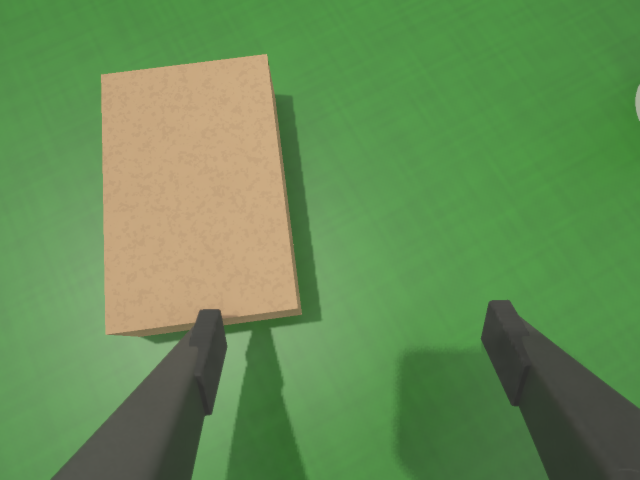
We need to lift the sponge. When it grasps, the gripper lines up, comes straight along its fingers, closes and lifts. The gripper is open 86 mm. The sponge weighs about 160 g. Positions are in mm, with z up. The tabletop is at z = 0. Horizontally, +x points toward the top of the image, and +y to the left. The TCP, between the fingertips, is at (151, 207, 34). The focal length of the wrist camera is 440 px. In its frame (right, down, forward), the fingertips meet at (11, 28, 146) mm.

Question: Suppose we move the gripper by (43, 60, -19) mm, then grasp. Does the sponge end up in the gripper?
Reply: Yes.
